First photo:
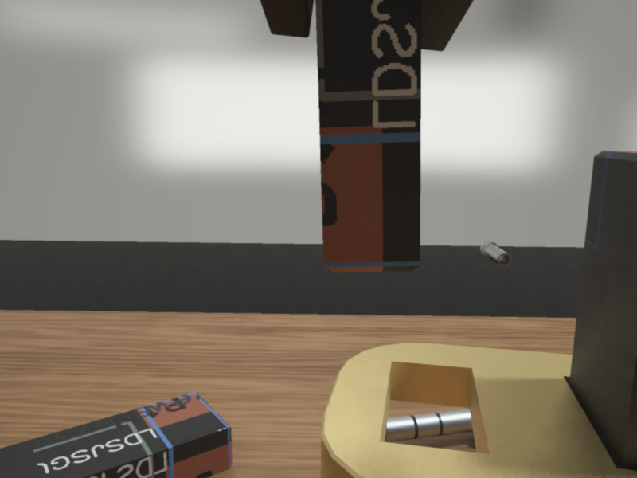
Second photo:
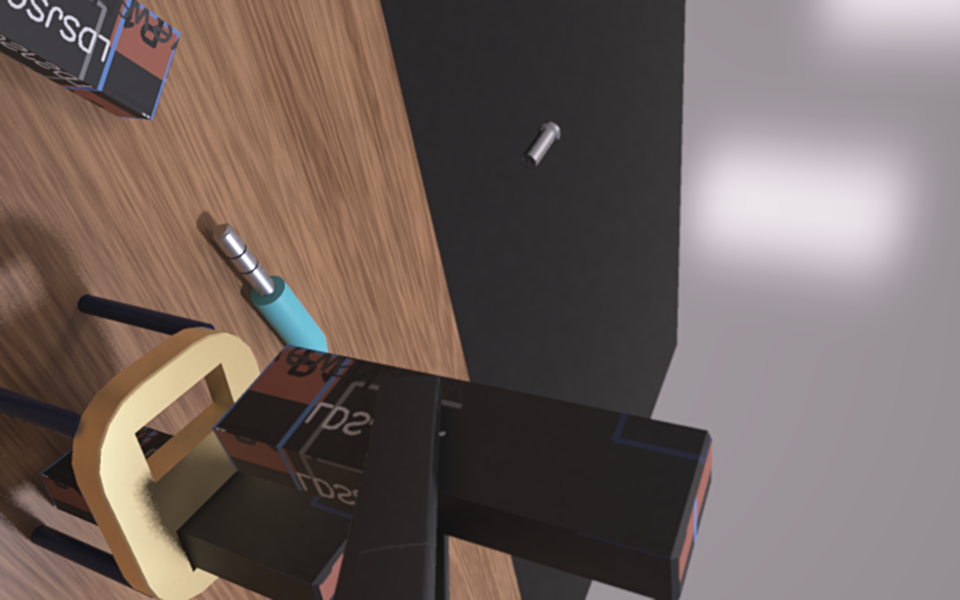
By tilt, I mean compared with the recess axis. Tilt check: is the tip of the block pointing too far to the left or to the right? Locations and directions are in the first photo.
right

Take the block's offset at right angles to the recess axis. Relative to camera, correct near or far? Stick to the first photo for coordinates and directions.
Near

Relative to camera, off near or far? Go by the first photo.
Far

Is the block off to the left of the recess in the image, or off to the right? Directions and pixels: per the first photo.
It's off to the left.

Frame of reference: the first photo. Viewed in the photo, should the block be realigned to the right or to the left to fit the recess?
Right

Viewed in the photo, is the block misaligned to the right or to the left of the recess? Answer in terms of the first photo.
Left
